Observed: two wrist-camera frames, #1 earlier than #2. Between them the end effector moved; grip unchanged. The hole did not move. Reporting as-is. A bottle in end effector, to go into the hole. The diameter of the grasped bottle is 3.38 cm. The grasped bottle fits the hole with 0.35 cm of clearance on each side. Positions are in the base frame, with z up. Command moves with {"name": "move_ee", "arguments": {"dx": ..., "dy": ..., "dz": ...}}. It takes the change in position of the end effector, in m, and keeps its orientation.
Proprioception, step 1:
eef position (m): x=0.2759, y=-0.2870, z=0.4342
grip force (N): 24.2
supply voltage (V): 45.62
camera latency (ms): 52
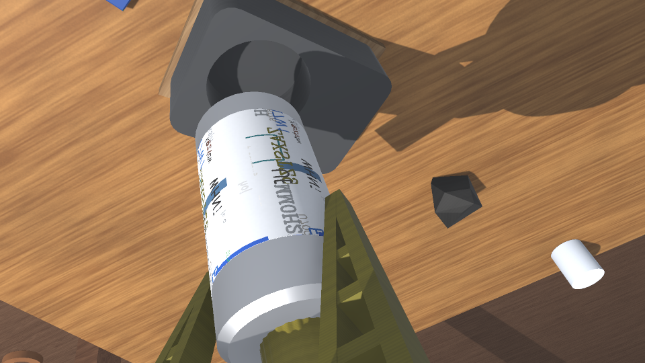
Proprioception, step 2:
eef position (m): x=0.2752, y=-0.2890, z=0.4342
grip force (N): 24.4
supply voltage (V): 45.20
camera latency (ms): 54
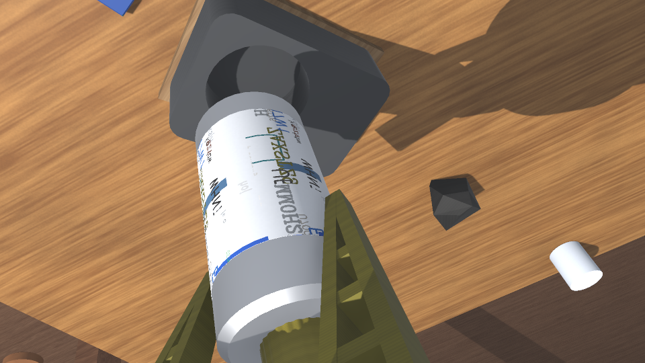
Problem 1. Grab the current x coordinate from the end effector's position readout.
0.2752 m
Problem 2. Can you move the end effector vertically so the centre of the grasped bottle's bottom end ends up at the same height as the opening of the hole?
{"name": "move_ee", "arguments": {"dx": 0.0000, "dy": 0.0000, "dz": -0.0394}}
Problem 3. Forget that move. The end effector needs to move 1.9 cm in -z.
{"name": "move_ee", "arguments": {"dx": 0.0000, "dy": 0.0000, "dz": -0.0190}}
